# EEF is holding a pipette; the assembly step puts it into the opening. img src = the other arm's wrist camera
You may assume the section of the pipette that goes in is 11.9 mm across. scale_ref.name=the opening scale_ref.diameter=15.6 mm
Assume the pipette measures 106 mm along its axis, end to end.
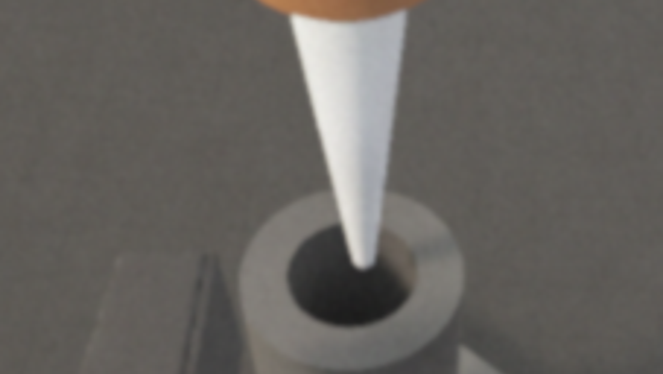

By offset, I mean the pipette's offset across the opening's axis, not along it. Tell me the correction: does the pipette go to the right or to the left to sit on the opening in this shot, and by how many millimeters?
To the left, 1 millimeter
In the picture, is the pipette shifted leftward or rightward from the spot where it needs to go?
It's shifted rightward.
